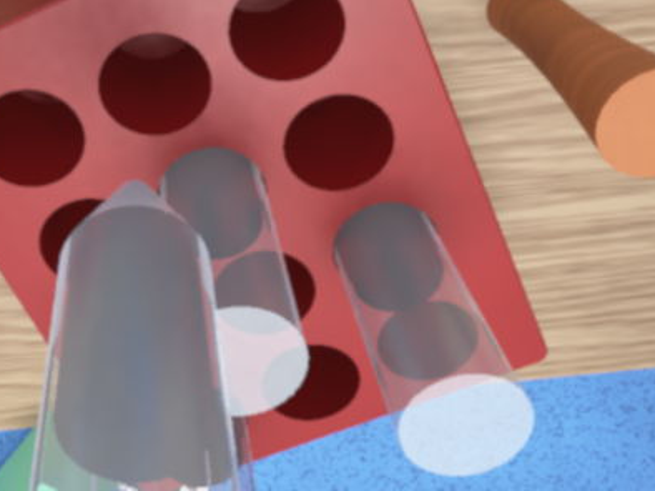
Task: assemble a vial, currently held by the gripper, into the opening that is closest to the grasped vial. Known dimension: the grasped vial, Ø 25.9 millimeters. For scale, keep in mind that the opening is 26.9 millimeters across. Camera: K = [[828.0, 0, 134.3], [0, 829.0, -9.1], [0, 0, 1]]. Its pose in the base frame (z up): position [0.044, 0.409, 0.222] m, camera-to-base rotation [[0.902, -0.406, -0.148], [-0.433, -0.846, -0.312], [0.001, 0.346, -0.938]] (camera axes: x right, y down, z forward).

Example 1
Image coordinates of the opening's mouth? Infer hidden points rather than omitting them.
[154, 85]
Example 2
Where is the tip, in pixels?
[134, 194]
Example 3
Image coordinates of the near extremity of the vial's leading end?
[134, 179]
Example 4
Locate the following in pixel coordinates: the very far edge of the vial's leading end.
[135, 208]
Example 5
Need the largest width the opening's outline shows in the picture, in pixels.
115 px
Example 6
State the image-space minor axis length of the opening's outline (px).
103 px
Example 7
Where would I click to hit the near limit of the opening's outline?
[153, 32]
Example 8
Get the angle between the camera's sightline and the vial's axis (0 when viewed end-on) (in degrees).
32.9°
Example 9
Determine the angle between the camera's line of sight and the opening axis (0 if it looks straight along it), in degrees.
26.7°
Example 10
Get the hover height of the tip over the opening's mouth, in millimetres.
35 mm
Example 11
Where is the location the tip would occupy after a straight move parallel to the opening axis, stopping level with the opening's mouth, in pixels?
[134, 109]
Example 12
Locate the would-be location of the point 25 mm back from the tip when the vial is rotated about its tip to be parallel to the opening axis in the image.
[134, 279]
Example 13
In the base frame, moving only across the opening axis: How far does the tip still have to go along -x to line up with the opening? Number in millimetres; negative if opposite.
-7
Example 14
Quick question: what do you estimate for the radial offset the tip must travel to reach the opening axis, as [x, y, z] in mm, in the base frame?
[7.0, 3.6, 0.0]
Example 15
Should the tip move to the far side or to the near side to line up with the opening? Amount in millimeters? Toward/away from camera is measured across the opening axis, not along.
Near side, 6 mm
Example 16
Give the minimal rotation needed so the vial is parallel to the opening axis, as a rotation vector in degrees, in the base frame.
[1, 0, 0]
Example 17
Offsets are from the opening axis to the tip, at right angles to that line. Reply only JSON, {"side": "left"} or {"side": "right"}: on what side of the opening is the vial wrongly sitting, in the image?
{"side": "left"}
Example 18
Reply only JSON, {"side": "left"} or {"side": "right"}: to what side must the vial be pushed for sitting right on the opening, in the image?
{"side": "right"}
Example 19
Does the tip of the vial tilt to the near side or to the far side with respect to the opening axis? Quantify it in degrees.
Far side, 1.0°
